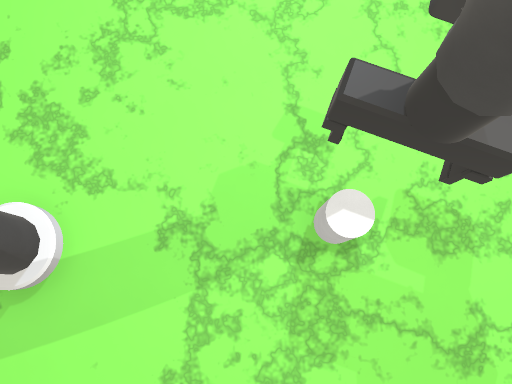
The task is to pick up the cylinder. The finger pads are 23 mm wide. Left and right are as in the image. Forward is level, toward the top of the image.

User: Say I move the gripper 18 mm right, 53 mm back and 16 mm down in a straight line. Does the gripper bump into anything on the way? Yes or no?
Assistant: Yes
